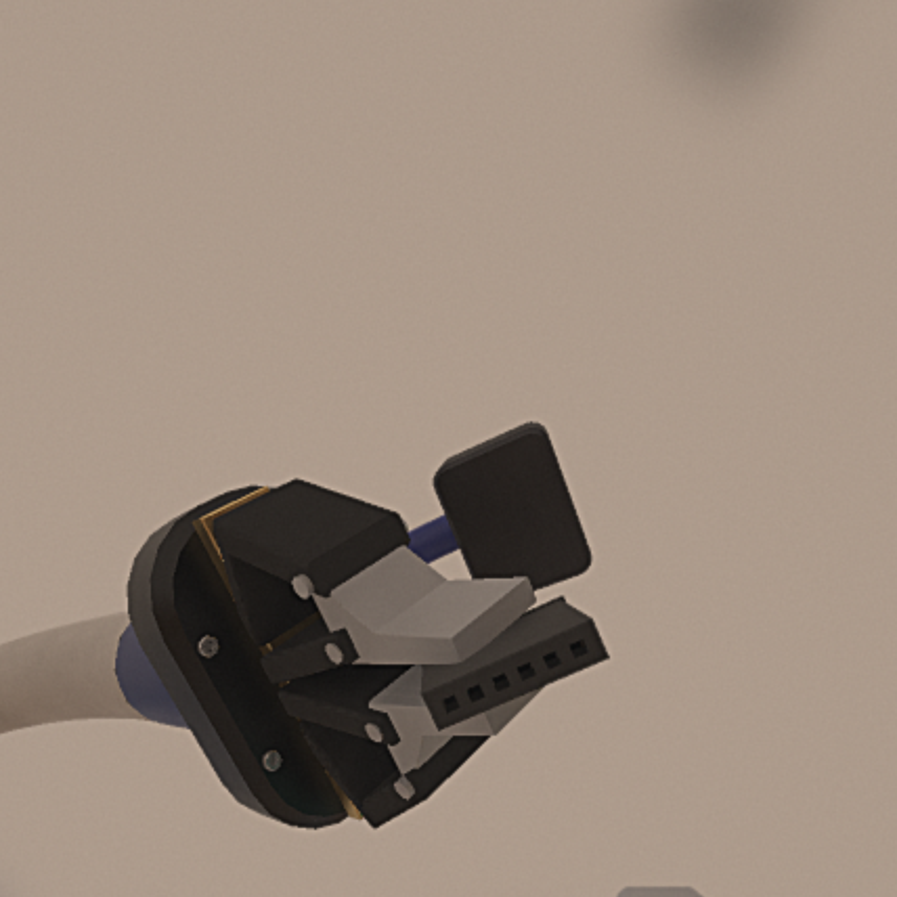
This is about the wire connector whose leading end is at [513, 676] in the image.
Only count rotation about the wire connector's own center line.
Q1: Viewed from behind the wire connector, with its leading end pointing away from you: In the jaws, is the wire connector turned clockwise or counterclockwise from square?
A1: clockwise

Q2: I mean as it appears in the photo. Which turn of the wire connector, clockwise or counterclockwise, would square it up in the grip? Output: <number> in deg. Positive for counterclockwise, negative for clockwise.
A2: -2

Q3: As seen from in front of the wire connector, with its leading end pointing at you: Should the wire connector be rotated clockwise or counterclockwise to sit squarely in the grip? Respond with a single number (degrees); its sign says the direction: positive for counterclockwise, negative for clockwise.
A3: -2
